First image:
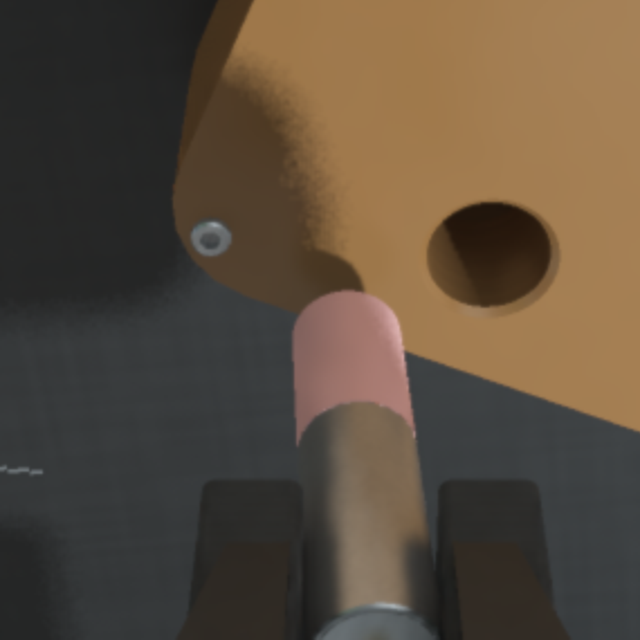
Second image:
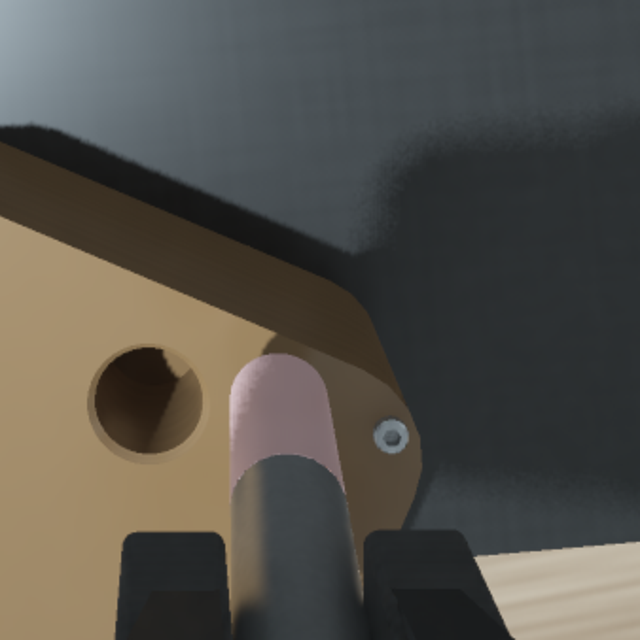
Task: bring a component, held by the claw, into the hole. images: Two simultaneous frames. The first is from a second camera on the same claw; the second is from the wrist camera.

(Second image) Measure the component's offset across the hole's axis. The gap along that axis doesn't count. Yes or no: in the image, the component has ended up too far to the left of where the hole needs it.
No

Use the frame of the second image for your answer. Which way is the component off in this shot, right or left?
It's off to the right.

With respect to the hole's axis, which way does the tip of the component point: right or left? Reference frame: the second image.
Right

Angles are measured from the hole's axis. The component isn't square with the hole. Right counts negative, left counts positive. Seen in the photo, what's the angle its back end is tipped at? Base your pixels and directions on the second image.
2°

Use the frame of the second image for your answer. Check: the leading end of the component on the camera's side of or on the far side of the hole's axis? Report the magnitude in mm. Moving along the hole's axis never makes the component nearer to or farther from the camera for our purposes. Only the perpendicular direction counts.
4 mm to the camera's side

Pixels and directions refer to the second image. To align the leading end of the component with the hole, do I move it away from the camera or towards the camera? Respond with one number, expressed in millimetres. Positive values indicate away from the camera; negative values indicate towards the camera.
4

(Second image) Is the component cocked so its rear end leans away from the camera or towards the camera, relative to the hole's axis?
Away

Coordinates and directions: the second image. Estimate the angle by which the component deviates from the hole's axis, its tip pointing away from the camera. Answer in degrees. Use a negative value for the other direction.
-2
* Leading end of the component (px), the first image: (346, 334)
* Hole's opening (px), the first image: (489, 259)
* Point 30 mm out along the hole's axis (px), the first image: (520, 454)
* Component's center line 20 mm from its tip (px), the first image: (358, 461)
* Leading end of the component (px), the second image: (278, 398)
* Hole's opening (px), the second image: (148, 404)
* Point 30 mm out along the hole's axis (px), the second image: (134, 580)
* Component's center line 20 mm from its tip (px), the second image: (289, 520)
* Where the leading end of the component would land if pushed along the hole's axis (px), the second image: (273, 368)
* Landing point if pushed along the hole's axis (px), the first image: (345, 295)
